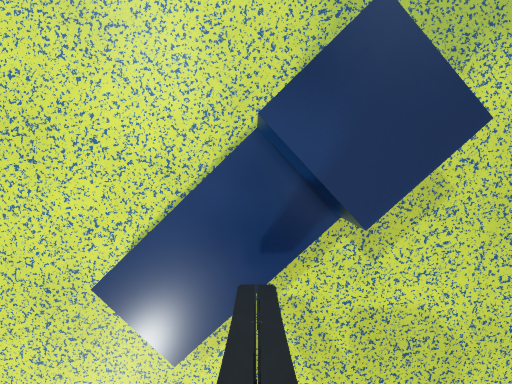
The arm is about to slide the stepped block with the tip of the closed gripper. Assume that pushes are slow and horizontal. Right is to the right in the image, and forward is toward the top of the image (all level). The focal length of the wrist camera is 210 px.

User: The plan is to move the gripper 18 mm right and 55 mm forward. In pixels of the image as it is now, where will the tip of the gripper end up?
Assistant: (306, 141)

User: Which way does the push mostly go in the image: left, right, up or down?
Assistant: up

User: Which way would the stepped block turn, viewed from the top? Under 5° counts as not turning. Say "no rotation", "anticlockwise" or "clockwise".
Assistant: no rotation

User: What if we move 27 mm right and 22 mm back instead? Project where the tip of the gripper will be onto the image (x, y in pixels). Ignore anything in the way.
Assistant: (326, 341)

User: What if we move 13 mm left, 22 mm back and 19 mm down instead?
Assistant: (228, 310)
